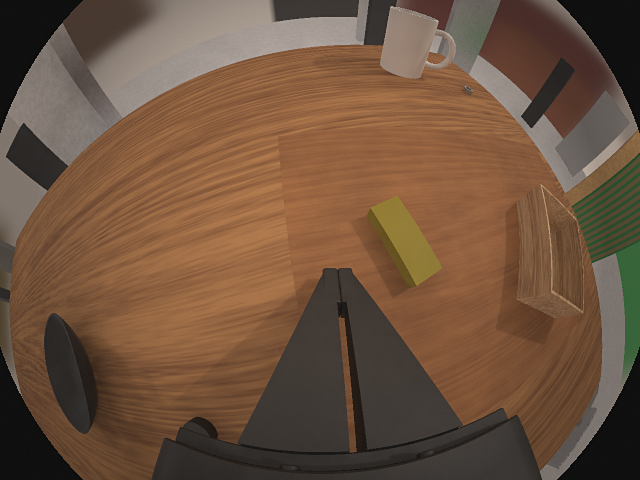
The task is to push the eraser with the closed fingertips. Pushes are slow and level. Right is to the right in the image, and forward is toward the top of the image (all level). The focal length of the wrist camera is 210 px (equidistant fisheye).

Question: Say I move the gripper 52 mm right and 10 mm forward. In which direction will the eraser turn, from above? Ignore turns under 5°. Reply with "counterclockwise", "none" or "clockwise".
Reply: counterclockwise

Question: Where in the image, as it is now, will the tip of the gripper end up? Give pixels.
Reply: [415, 259]

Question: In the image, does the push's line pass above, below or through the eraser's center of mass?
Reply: Below it
